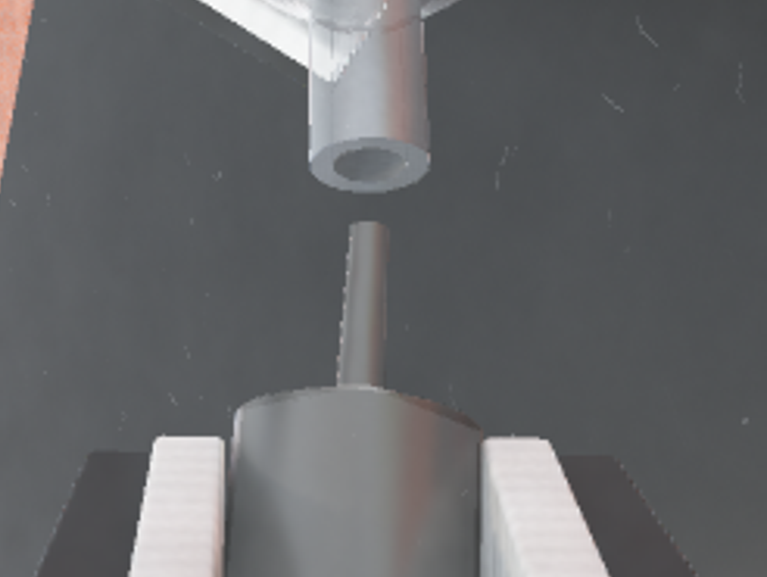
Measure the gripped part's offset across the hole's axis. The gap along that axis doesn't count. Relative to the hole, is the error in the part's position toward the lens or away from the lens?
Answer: Away from the lens
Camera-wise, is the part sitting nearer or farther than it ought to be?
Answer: farther
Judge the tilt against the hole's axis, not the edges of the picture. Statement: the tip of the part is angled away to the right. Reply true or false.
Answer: true
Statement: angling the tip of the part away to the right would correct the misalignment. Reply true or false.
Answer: false
